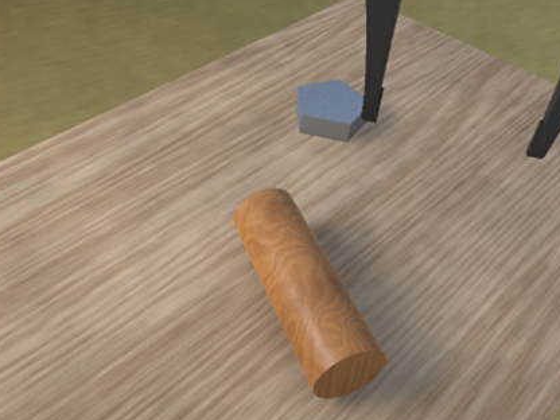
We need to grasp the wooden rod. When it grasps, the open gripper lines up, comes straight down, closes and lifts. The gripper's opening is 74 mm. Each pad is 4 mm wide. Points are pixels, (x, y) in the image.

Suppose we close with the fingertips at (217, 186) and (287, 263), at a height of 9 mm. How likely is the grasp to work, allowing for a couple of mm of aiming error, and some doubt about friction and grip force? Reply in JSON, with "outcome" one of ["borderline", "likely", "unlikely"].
{"outcome": "unlikely"}
